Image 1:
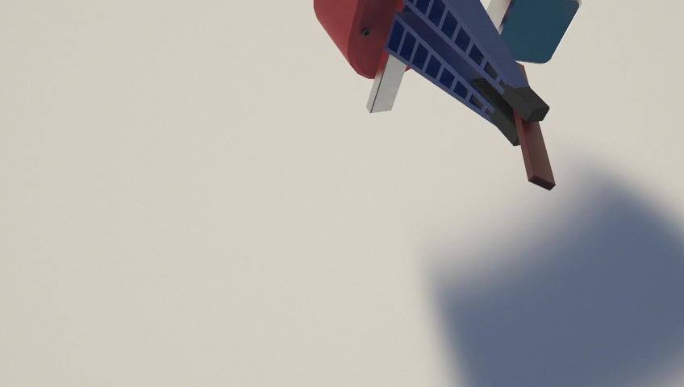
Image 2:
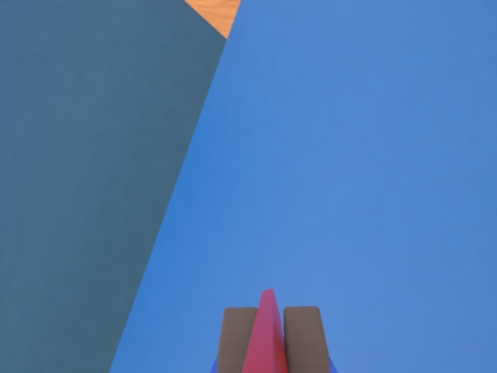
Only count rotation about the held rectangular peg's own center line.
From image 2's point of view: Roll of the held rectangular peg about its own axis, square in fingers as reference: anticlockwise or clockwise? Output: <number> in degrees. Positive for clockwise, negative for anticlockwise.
-13
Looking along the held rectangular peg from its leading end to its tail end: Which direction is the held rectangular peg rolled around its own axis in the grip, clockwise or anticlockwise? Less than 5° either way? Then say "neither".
Clockwise
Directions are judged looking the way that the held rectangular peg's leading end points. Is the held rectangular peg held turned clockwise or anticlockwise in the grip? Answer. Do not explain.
Anticlockwise
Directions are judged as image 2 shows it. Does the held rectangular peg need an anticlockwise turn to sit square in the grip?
No
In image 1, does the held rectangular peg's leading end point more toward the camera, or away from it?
Toward
